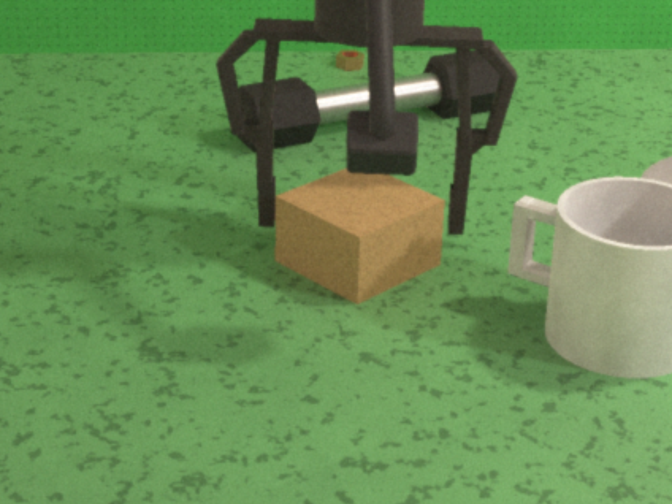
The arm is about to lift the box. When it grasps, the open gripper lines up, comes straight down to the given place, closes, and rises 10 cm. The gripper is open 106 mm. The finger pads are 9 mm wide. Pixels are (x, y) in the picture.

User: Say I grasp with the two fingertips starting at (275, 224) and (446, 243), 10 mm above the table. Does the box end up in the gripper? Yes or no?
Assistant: No
